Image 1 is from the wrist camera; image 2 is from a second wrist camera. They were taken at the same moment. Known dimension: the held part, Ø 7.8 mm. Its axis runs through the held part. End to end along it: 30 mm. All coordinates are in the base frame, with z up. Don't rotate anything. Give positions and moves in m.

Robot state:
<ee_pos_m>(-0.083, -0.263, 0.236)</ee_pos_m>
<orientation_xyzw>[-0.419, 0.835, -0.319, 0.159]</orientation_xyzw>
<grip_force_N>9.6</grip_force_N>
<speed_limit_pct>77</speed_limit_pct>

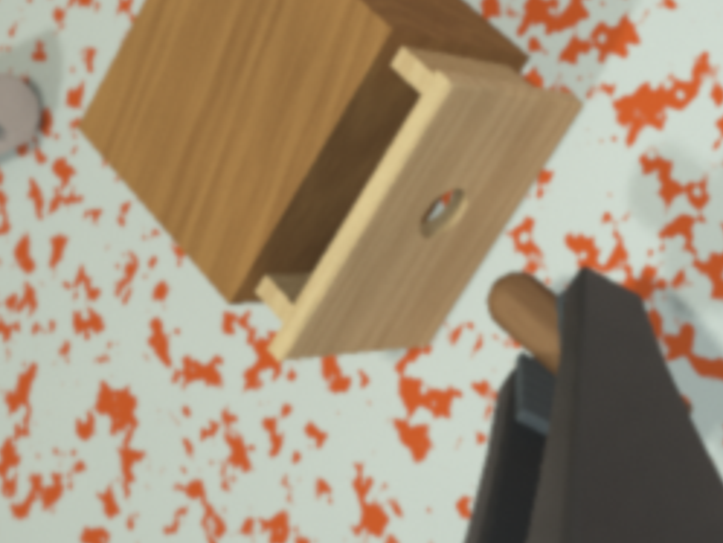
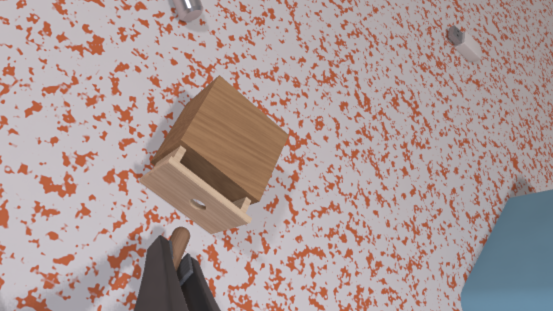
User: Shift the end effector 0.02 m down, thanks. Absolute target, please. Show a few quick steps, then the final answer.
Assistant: Now at (-0.083, -0.263, 0.236)
Move by (0.000, 0.000, -0.020)
x: -0.083 + 0.000 = -0.083
y: -0.263 + 0.000 = -0.263
z: 0.236 - 0.020 = 0.216
Final answer: (-0.083, -0.263, 0.216)
